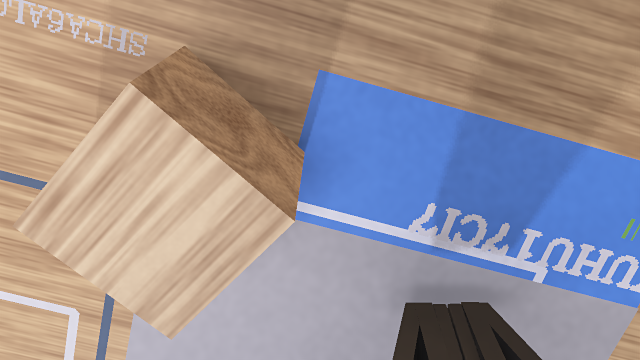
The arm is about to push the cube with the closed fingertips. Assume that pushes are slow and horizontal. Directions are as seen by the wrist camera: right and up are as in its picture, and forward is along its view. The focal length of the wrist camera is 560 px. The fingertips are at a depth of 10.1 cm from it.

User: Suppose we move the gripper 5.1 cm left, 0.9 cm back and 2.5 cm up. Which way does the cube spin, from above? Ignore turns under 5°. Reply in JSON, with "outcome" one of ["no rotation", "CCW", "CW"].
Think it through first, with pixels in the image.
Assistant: The push goes from (444, 325) to (148, 191).
In the image, it goes mostly left.
The center of mass is at (178, 184). Projected to the push's height, it's at (186, 171).
The push's line passes below the center of mass.
Pushing left, below the center of mass, turns it clockwise.
Answer: {"outcome": "CW"}
